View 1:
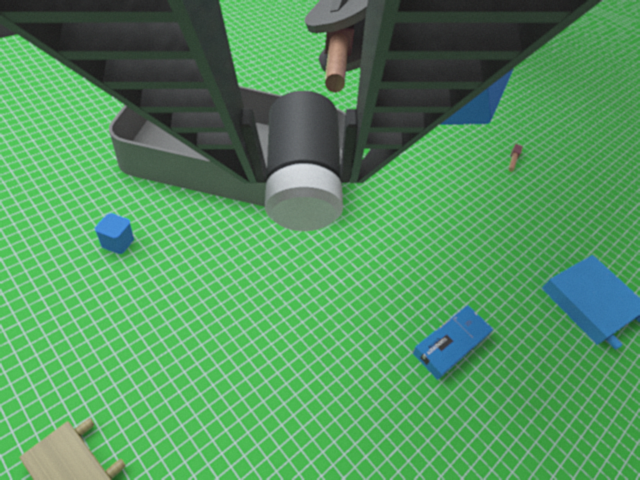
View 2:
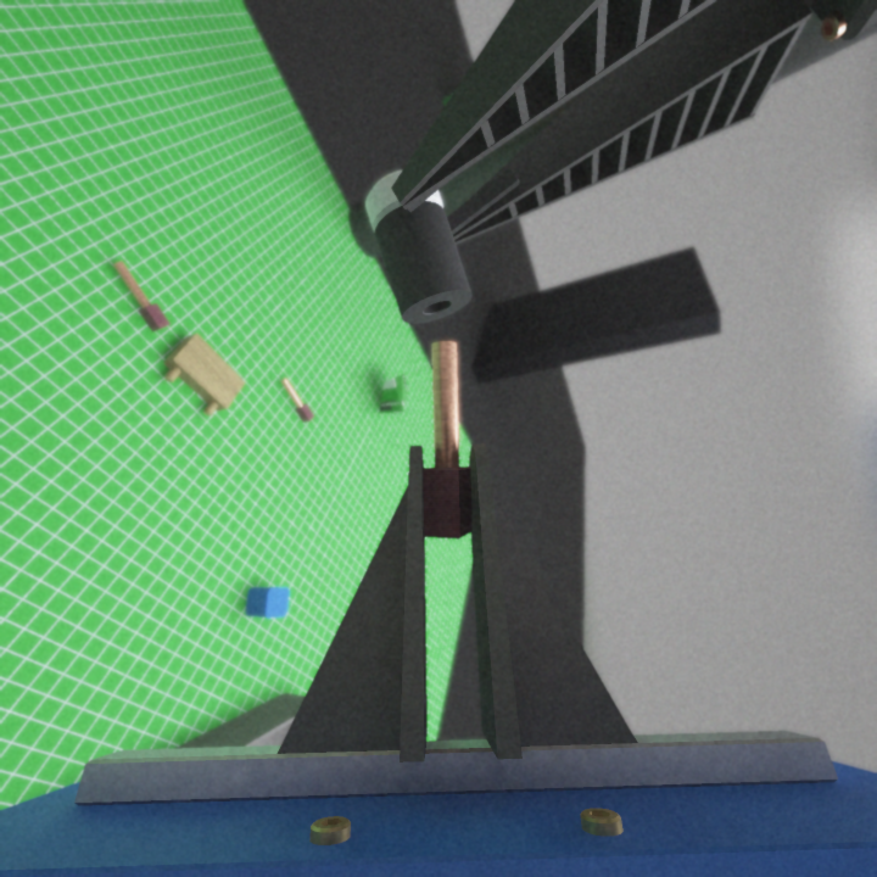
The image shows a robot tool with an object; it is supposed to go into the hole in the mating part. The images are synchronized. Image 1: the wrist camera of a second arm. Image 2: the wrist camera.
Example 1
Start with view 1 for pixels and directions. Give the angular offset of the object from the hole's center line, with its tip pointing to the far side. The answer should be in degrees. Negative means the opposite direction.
-16
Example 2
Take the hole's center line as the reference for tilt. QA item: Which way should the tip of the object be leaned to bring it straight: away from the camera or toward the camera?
The tip should be leaned 16° away from the camera.
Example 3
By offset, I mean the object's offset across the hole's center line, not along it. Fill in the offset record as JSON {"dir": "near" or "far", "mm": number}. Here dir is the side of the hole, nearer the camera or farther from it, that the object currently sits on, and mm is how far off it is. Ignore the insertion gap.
{"dir": "near", "mm": 1}
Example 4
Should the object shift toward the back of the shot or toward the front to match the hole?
Toward the back
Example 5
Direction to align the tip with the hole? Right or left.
Left
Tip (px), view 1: [334, 83]
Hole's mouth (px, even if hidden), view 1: [303, 116]
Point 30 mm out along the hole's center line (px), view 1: [303, 41]
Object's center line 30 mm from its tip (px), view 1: [339, 39]
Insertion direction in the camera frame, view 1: [0.02, 0.87, -0.49]
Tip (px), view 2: [444, 344]
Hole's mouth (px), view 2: [437, 308]
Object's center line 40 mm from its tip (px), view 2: [448, 521]
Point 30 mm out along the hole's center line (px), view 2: [474, 423]
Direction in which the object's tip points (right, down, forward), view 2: [-0.02, -1.00, 0.03]
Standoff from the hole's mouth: 11 mm
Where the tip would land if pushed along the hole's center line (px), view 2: [429, 297]
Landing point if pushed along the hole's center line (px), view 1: [336, 113]
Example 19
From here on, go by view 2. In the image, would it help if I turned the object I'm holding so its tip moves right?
No
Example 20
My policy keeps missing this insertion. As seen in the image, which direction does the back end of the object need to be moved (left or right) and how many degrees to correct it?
Right, 17 degrees
